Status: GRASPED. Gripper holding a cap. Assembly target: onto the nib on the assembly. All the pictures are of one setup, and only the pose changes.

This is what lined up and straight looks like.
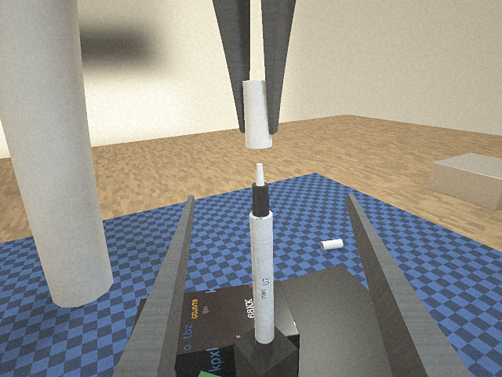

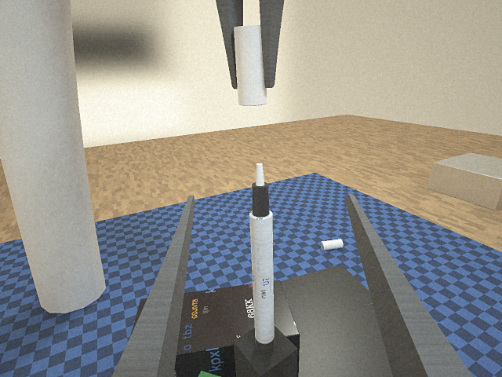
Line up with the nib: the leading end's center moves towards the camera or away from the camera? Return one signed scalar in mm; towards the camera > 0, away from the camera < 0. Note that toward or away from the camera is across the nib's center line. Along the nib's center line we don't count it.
-4.3

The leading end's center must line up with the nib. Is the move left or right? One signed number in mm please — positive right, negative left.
2.3
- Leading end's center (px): (252, 103)
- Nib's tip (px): (259, 164)
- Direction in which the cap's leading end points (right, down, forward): [0.04, 0.90, 0.43]

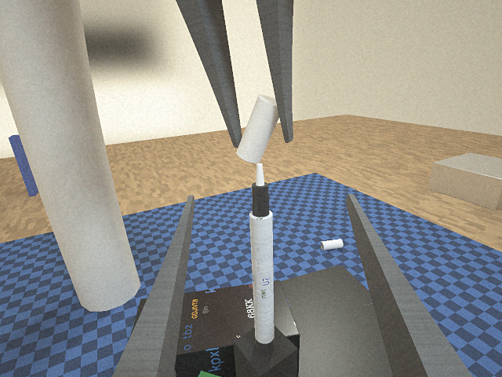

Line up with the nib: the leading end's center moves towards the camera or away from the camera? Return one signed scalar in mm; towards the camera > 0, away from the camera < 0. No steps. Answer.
3.2

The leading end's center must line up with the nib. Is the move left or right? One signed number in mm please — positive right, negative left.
5.6
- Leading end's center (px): (248, 156)
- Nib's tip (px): (259, 164)
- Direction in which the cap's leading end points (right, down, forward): [-0.35, 0.79, 0.50]

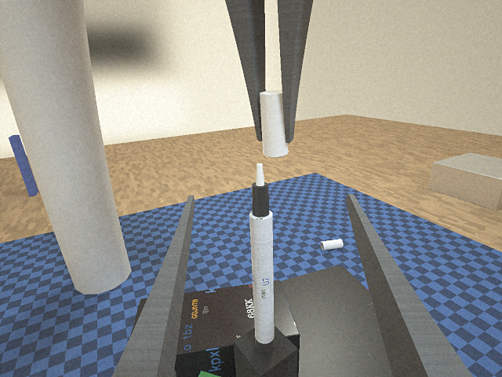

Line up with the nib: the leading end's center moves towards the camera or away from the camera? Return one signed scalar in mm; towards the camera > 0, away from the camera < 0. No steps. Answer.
6.5

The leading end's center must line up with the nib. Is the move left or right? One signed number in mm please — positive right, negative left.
-8.4
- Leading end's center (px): (275, 153)
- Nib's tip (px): (259, 164)
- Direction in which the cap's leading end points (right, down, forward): [0.07, 0.90, 0.44]

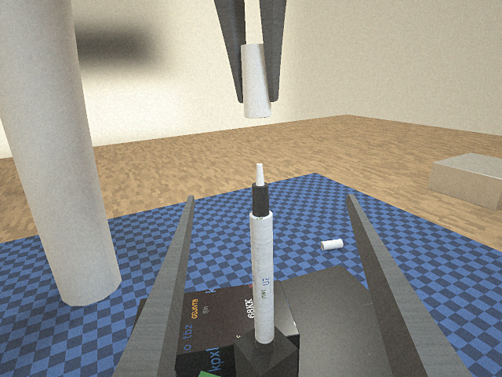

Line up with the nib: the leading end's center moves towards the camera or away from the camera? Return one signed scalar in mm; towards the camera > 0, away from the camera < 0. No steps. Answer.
0.1

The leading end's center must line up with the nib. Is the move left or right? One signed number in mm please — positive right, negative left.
0.2
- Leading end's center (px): (257, 116)
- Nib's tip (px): (259, 164)
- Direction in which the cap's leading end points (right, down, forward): [0.04, 0.93, 0.37]

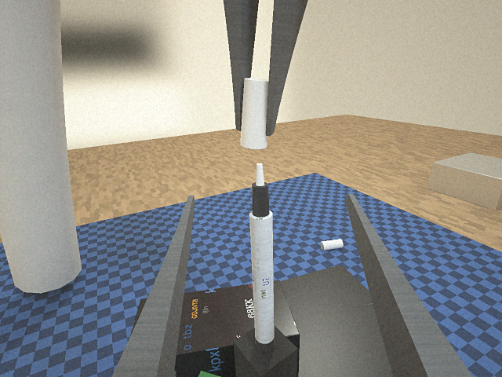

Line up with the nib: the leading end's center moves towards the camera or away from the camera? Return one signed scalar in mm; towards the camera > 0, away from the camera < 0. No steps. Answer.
-1.0

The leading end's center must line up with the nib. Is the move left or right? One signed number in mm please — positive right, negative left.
2.7
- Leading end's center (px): (253, 145)
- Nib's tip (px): (259, 164)
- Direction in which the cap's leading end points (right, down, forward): [-0.08, 0.90, 0.42]

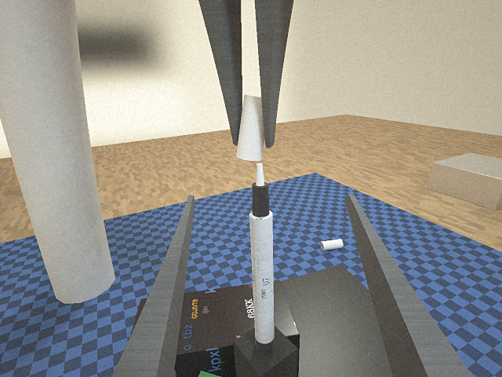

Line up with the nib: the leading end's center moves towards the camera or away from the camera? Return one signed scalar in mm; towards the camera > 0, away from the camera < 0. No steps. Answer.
3.1

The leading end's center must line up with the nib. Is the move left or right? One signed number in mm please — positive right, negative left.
5.3
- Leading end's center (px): (248, 158)
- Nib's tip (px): (259, 164)
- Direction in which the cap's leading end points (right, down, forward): [-0.14, 0.93, 0.34]

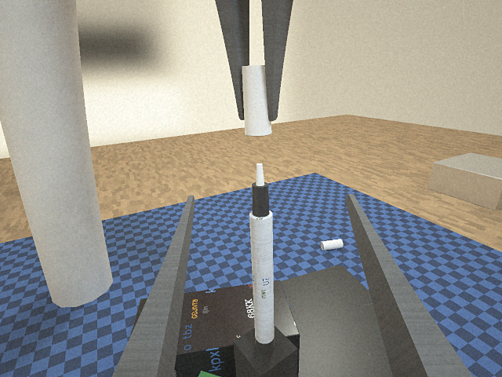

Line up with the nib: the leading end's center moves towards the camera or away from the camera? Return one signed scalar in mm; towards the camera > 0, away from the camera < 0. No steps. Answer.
0.2

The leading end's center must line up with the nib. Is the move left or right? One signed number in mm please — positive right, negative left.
0.1
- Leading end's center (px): (258, 133)
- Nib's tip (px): (259, 164)
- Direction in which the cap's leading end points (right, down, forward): [0.04, 0.93, 0.38]
